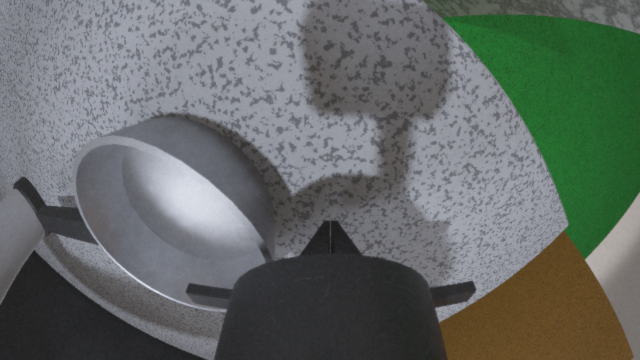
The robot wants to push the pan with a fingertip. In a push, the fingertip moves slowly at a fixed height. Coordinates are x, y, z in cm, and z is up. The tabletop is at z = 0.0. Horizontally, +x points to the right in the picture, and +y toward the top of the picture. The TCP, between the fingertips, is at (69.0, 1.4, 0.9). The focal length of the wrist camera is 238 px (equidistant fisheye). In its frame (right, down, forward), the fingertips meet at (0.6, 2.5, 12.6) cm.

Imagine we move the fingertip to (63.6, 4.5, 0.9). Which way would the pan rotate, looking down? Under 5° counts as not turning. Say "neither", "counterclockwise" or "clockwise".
counterclockwise
